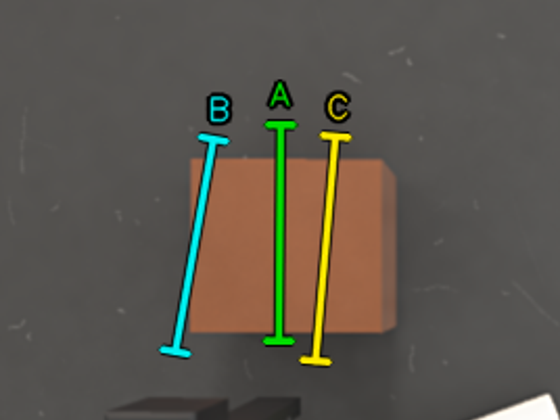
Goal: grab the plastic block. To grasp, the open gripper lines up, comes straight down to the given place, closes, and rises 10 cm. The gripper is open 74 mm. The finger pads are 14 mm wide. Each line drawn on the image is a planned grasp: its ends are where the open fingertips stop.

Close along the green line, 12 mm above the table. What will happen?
It's held firmly, and lifts cleanly.
